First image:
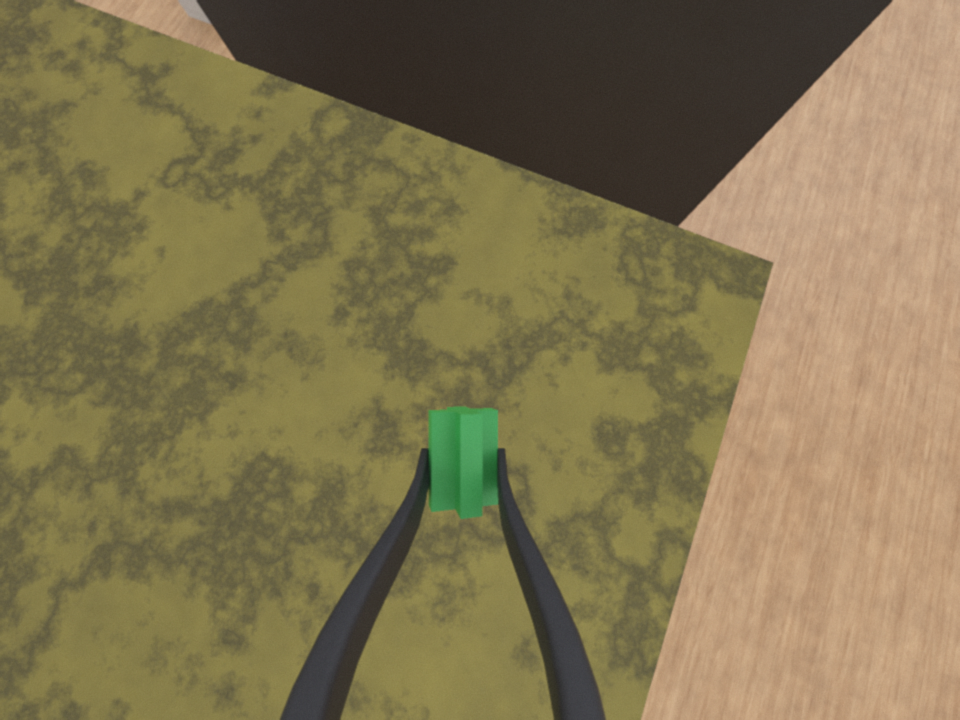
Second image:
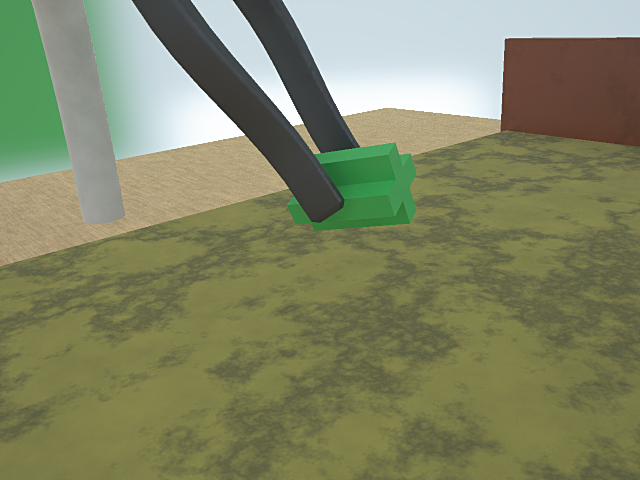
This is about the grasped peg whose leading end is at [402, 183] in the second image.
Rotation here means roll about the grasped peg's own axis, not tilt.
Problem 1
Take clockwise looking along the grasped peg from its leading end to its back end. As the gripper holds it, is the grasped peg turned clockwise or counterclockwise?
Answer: counterclockwise
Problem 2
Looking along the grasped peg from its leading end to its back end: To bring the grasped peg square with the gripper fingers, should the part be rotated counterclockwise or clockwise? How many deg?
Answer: clockwise, 16 degrees
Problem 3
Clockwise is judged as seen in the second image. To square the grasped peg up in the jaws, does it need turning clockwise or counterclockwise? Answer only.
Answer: clockwise
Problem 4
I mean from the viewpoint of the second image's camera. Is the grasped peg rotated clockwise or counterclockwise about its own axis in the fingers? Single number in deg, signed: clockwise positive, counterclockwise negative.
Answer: -16
